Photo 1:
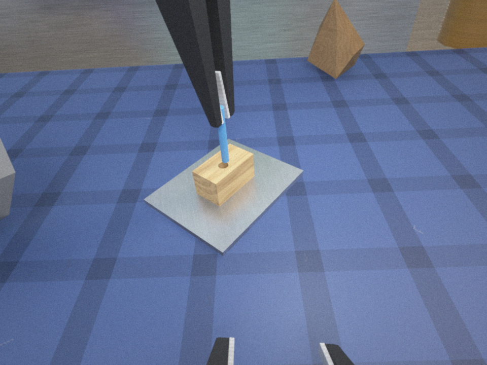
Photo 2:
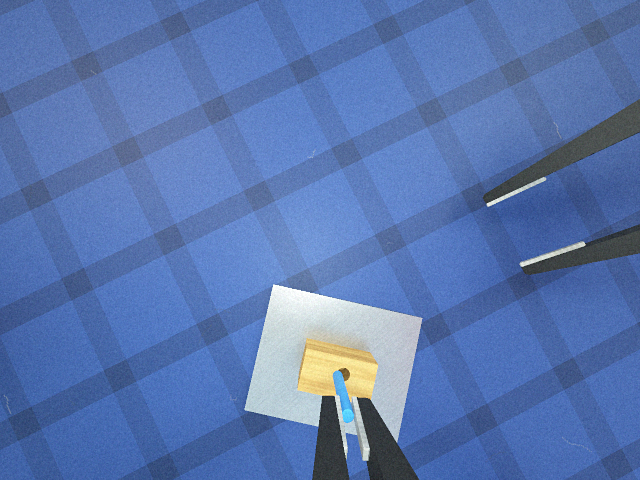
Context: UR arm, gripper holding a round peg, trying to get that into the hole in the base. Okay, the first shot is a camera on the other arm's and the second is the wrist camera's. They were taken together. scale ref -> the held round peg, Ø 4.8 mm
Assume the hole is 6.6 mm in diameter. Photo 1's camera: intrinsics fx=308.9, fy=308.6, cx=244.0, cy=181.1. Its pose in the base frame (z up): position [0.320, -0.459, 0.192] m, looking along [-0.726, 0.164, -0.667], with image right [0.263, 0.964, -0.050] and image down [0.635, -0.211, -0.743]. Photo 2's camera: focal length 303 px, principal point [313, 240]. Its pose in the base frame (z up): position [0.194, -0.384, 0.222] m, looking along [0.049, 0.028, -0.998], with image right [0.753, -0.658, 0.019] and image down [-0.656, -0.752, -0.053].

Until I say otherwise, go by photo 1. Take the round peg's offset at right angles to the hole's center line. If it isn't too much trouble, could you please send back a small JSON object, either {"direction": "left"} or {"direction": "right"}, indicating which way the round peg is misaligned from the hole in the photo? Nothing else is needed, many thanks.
{"direction": "right"}
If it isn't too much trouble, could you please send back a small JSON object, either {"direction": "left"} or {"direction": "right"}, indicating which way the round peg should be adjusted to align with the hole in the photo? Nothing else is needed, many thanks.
{"direction": "left"}
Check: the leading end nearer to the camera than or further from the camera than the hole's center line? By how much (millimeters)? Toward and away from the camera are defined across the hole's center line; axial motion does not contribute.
further, 2.5 mm
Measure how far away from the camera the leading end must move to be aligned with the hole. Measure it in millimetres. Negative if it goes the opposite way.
-2.5
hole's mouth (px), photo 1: [223, 165]
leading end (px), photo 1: [225, 160]
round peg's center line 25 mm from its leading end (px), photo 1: [221, 126]
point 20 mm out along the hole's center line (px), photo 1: [219, 138]
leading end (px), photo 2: [337, 375]
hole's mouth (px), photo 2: [343, 374]
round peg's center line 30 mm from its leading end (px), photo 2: [345, 405]
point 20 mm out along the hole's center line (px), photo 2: [348, 393]
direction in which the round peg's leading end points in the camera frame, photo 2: [-0.02, 0.05, 1.00]
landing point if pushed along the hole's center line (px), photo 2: [337, 374]
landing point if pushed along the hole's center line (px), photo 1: [225, 162]
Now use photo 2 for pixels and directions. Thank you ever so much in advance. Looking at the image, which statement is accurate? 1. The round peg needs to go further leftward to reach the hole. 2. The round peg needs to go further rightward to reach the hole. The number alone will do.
2
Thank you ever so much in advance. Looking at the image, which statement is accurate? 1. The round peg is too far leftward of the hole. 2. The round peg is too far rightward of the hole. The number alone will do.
1
